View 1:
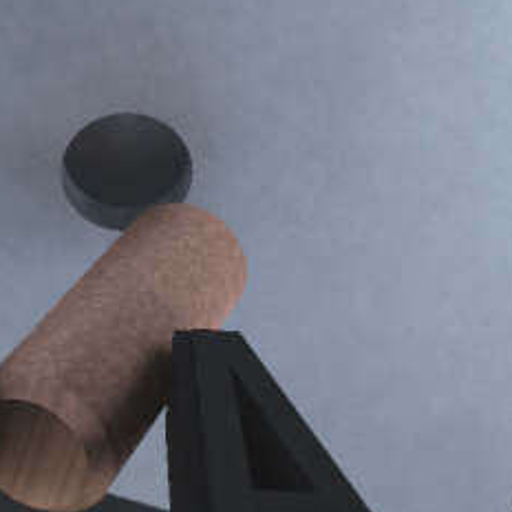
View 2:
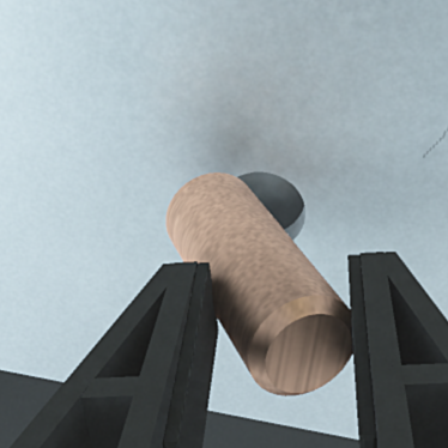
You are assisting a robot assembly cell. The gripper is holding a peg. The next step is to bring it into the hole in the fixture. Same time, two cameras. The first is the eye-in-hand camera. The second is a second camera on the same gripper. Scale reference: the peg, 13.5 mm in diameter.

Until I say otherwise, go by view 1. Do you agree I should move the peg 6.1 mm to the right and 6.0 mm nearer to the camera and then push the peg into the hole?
Not yet. That move goes the wrong way. Swing the peg's back end 23° to the right and 4° further from the camera, pivoting on its tip. Shift the peg 6.1 mm to the left and 6.0 mm nearer to the camera. Then push it straight in.
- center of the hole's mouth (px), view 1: (126, 173)
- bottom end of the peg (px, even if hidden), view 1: (189, 257)
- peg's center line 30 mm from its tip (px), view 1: (67, 407)
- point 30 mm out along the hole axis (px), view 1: (129, 326)
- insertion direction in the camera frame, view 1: [0.04, -0.51, 0.86]
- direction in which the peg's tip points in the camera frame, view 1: [0.43, -0.44, 0.79]
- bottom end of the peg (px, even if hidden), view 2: (207, 211)
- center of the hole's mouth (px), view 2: (259, 213)
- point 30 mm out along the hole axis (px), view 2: (249, 326)
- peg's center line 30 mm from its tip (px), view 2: (285, 320)
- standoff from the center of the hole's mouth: 8.2 mm
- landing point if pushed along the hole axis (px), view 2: (213, 185)
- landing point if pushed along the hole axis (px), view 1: (185, 219)
